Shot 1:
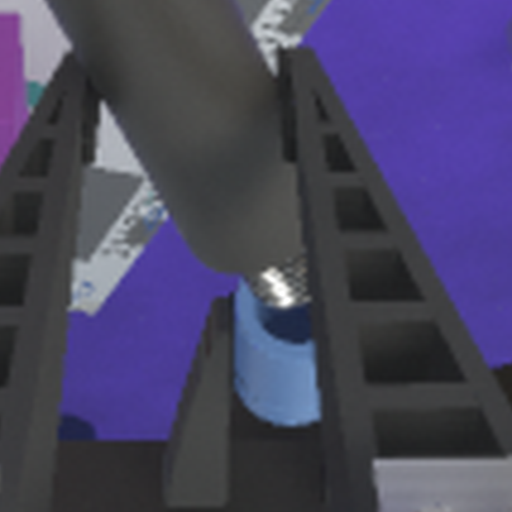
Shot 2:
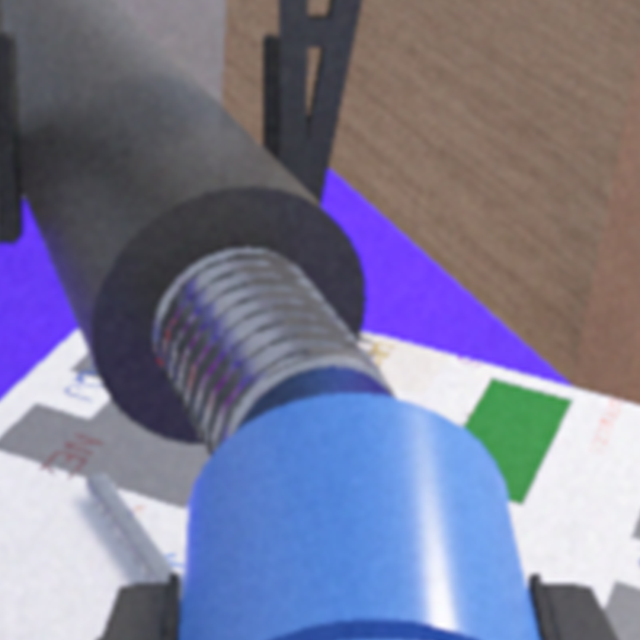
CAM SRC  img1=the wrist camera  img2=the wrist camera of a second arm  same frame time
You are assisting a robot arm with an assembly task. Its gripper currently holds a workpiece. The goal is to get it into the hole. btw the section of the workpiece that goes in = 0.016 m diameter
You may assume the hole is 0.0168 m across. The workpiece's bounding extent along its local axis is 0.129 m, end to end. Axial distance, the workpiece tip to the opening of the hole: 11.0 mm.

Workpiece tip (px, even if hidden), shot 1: (288, 271)
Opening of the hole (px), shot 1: (296, 303)
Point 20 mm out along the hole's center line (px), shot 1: (302, 252)
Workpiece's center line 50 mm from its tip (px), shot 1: (201, 110)
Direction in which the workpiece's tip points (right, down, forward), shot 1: [0.33, 0.64, 0.70]
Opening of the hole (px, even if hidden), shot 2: (347, 523)
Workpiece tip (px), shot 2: (315, 445)
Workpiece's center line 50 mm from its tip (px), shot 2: (154, 204)
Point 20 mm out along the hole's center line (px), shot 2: (336, 373)
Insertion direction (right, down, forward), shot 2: [0.02, 0.56, -0.83]
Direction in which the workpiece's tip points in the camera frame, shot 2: [0.34, 0.48, -0.81]
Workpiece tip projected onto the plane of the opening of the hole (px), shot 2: (320, 533)
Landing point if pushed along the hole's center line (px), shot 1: (285, 298)
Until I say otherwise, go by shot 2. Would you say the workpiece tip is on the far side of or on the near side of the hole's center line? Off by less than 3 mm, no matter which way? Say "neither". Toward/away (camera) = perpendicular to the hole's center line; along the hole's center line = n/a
neither
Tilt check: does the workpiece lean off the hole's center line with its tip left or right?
Right
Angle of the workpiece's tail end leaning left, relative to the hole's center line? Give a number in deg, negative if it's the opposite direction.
+18.5
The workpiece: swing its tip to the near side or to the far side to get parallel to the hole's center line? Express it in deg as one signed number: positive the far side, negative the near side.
+2.0
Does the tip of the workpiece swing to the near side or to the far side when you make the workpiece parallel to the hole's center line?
Far side
